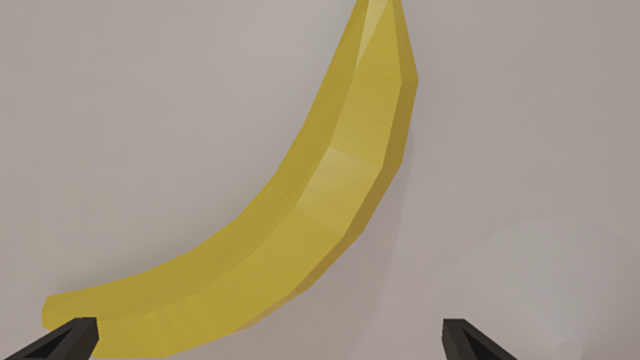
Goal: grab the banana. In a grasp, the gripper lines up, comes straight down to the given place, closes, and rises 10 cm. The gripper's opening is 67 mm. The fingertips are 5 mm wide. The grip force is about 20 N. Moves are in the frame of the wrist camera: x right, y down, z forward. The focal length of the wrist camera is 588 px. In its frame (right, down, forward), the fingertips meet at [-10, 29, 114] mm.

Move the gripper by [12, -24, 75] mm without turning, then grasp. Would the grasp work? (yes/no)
yes

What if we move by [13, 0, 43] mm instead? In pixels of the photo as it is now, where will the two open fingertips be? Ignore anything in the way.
[207, 287] and [456, 288]
